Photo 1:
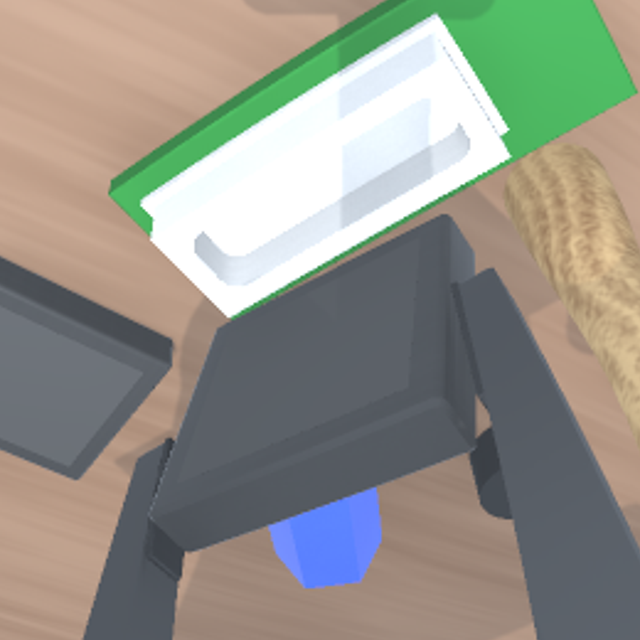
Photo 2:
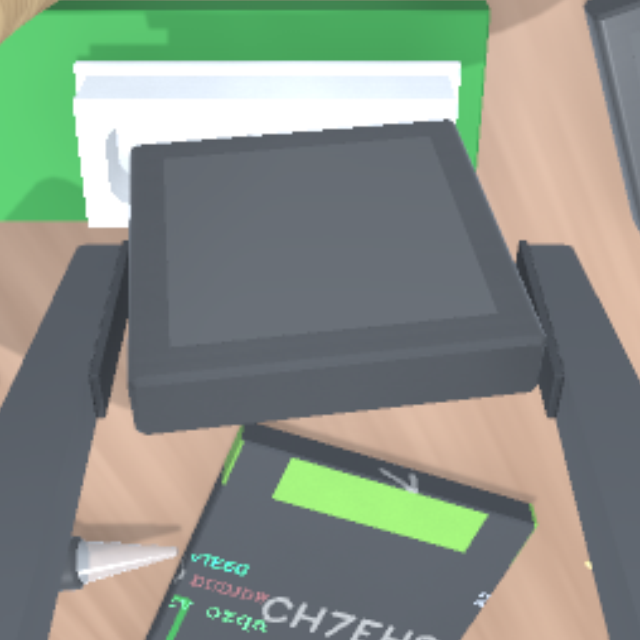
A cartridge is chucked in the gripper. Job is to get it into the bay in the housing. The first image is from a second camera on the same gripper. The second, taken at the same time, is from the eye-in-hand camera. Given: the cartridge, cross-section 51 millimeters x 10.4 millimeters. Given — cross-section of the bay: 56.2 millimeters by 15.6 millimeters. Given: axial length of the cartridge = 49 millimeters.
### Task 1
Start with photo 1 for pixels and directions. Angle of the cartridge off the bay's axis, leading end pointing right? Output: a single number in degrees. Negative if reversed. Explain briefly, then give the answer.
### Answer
Leading end at [339, 292]
30 mm back along its center line: [317, 401]
If it were straight, that would be at [357, 413]
The difference has a component of 37.9 px left
At about 6.47 px/mm, that's 37.9 / 6.47 = 5.9 mm
Its tail end leans asin(5.9 / 30) = 11° that way, so its leading end points right
So: +11
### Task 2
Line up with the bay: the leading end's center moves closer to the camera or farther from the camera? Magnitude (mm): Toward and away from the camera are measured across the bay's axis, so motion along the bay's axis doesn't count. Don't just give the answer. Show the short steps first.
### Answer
Photo 1: leading end at [339, 292], bay at [328, 196]
Photo 2: leading end at [295, 156], bay at [266, 165]
Let g be the gap along the axis, d the offset away from photo 1's camera, and s the offset to the right in photo 1
s ≈ -0.8 mm
In photo 1 it looks 17.3 mm out along the axis: 0.54 g + 0.84 d = 17.3
In photo 2 it looks -1.9 mm out along the axis: 0.44 g - 0.84 d - 0.3 s = -1.9
Solving: g = 15.5 mm, d = 10.7 mm
So: 10.7 mm closer
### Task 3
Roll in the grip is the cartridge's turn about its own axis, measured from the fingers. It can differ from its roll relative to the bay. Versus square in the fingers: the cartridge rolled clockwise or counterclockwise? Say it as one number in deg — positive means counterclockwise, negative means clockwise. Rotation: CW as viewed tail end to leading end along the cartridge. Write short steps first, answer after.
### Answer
Across its leading end, its midline runs from [233, 345] to [458, 234]
Square in the fingers, that would run from [232, 344] to [459, 235]
So it's rolled about 0°
So: 0
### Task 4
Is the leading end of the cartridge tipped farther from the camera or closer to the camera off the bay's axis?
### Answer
Farther
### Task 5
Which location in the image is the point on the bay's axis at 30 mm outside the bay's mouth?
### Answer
[344, 297]
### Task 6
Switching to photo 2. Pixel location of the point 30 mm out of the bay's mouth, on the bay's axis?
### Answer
[258, 254]
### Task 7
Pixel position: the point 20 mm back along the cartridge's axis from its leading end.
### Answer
[311, 238]
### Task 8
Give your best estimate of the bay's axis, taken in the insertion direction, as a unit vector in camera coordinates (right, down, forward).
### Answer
[0.00, -0.49, 0.87]
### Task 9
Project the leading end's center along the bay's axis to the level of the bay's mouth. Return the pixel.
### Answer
[296, 117]
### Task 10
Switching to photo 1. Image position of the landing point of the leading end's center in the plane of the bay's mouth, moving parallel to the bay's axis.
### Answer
[331, 243]
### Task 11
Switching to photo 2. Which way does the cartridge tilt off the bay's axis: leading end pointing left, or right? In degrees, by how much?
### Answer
8° left
